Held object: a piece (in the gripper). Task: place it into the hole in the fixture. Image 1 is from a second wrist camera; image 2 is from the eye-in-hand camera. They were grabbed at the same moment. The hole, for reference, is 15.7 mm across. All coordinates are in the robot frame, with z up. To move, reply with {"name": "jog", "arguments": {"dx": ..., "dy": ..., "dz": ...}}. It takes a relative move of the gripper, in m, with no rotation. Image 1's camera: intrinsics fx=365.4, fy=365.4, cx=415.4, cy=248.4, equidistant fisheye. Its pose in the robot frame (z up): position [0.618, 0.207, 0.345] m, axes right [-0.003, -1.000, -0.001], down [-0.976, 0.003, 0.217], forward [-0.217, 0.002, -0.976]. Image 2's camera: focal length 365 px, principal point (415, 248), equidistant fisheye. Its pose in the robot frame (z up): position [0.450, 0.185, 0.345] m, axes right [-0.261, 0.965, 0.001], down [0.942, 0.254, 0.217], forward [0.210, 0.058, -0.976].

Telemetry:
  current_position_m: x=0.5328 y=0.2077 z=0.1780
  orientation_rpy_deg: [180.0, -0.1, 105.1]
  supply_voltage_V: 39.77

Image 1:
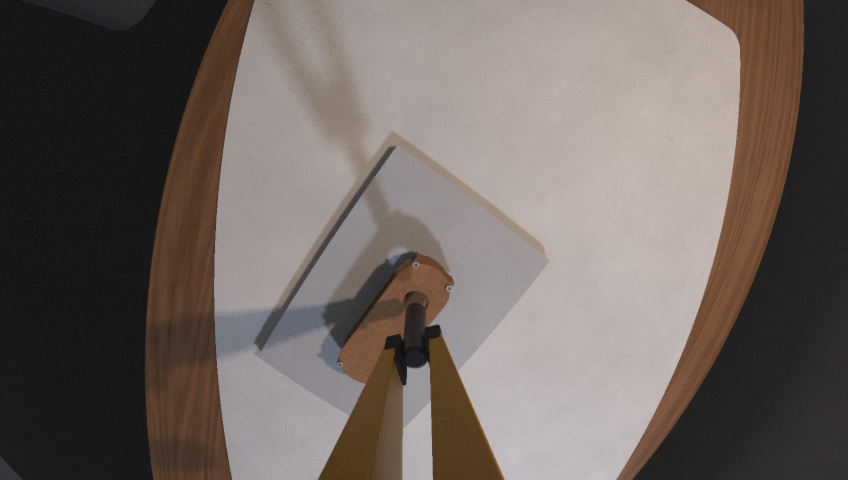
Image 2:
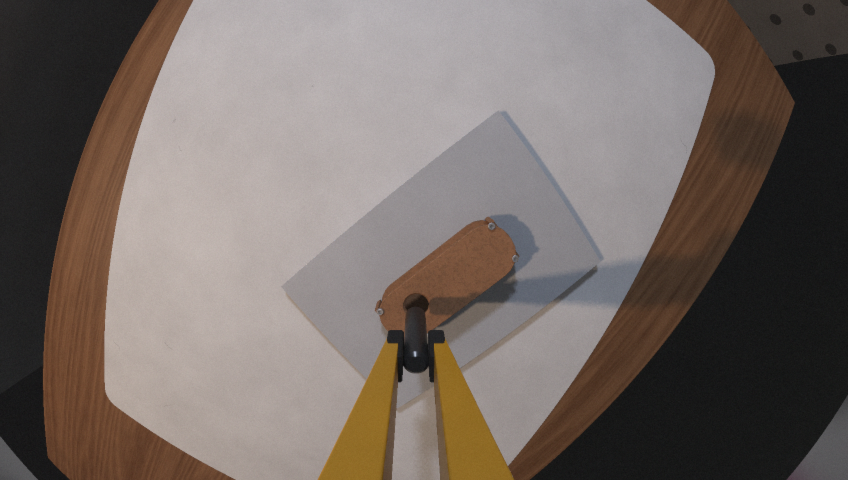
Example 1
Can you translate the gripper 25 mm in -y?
{"name": "jog", "arguments": {"dx": 0.0000, "dy": -0.0250, "dz": 0.0000}}
